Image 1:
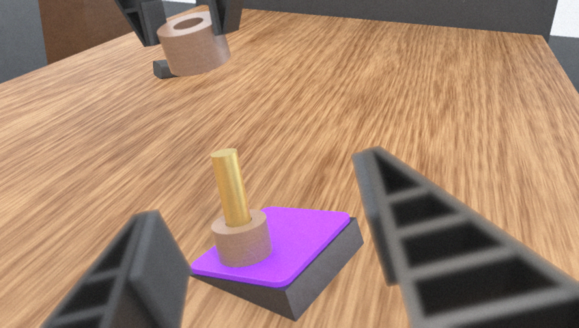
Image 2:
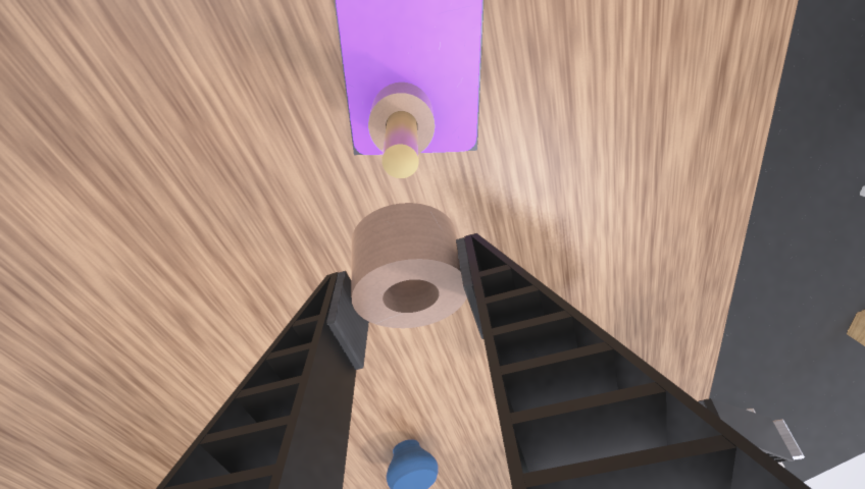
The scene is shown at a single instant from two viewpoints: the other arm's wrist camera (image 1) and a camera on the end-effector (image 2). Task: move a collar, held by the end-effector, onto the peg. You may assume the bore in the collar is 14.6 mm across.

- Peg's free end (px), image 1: [223, 152]
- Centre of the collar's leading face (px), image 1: [200, 62]
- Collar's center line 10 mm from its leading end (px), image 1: [194, 43]
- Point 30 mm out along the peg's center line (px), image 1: [211, 96]
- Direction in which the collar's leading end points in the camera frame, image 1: [0.22, 0.82, 0.53]
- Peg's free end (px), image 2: [400, 161]
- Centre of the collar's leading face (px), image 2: [404, 241]
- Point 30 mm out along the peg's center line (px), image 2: [398, 199]
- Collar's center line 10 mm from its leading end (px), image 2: [407, 267]
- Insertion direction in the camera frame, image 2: [-0.03, -0.56, 0.83]
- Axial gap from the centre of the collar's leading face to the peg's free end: 47.6 mm
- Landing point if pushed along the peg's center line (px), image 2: [405, 171]
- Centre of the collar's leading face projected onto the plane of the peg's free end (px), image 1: [221, 155]
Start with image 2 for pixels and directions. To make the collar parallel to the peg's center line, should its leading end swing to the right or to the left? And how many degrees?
Right, 6°
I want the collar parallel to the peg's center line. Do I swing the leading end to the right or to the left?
Right
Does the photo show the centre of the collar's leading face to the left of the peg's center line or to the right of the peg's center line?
Right
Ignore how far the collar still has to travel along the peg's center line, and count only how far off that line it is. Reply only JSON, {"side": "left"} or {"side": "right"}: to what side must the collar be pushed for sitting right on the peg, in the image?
{"side": "left"}
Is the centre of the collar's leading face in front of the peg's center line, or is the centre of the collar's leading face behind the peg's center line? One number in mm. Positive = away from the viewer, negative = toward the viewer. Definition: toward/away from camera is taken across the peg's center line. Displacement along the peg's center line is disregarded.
3.9
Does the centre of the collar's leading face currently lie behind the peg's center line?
Yes
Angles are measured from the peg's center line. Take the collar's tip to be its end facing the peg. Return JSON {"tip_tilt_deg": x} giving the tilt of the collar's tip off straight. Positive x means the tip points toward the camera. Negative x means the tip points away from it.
{"tip_tilt_deg": 13}
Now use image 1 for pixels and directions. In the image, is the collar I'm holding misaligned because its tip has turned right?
Yes
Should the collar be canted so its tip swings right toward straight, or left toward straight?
Left
